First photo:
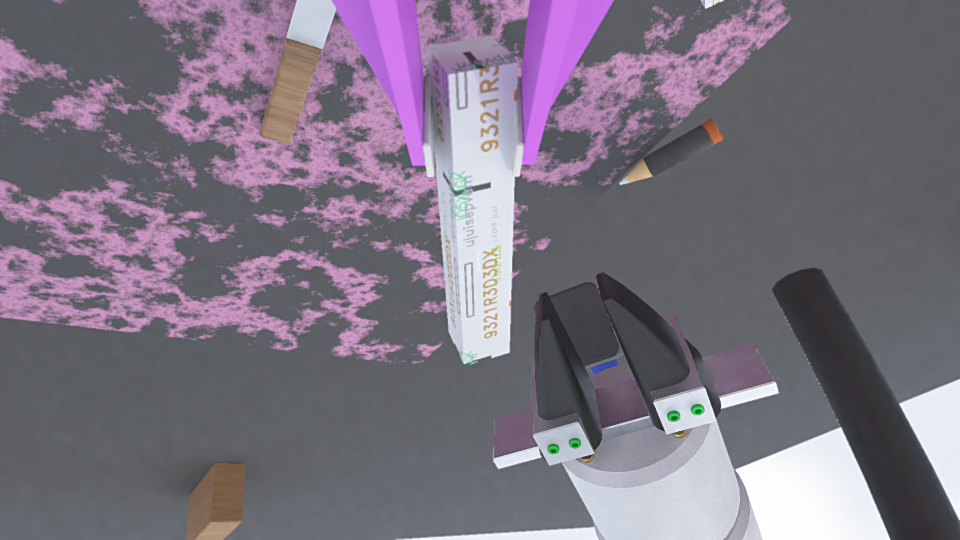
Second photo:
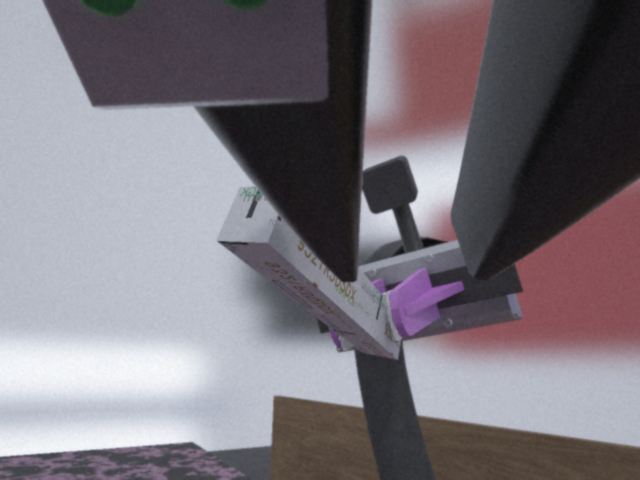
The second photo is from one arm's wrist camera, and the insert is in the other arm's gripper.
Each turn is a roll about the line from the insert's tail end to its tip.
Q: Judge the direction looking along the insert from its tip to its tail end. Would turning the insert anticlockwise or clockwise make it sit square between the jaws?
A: Anticlockwise

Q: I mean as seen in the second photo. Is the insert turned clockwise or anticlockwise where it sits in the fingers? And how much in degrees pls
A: 20° clockwise
